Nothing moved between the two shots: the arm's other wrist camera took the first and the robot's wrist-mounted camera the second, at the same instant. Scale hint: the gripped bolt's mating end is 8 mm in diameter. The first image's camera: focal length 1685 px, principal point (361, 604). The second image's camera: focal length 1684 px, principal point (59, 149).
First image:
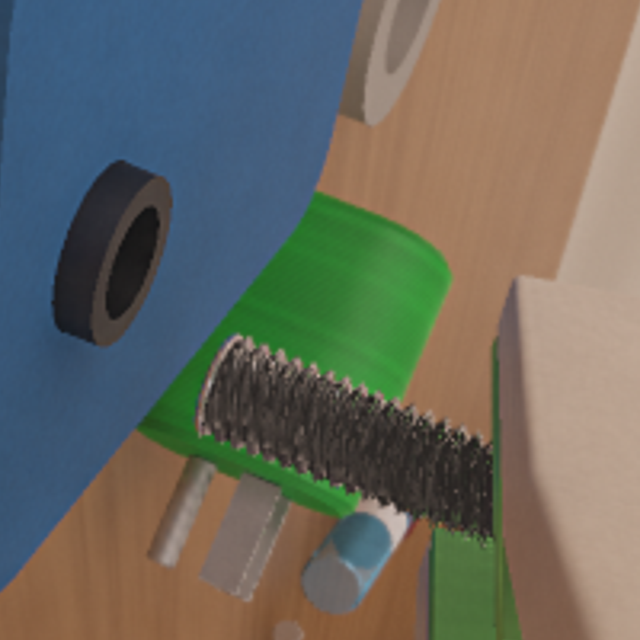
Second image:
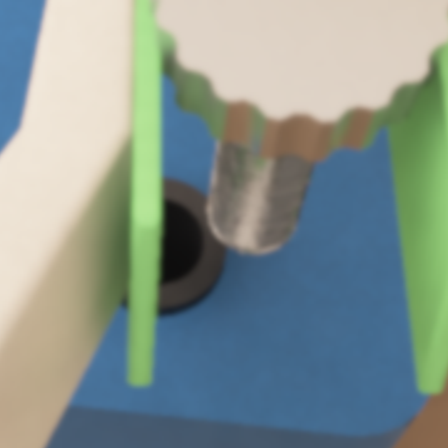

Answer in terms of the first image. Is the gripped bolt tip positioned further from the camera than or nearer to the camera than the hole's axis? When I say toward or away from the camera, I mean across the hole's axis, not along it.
Further
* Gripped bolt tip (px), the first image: (215, 382)
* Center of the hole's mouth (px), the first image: (132, 263)
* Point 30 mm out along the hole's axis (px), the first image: (536, 425)
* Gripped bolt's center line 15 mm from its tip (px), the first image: (407, 460)
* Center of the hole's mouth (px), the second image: (158, 241)
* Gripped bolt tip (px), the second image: (252, 212)
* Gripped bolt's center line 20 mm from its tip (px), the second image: (272, 121)
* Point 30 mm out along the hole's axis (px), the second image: (171, 107)
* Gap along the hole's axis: 0.72 cm
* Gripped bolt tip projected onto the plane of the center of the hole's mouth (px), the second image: (246, 239)
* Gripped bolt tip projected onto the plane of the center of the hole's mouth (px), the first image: (126, 346)
